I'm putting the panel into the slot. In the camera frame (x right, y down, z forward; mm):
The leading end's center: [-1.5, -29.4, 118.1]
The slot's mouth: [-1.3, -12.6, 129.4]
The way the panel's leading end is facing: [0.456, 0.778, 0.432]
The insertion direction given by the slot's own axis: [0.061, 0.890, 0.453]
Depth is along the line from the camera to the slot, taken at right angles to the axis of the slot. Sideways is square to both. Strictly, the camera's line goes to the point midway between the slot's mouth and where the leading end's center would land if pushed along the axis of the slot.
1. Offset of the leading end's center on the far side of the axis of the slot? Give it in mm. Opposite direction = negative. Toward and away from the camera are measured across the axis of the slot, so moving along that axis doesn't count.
-2.4
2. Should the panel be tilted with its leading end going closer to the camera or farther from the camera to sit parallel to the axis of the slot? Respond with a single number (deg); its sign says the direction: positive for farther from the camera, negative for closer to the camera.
-1
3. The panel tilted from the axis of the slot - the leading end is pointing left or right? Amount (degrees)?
Right, 24°
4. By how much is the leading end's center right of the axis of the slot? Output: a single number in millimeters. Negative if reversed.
0.9
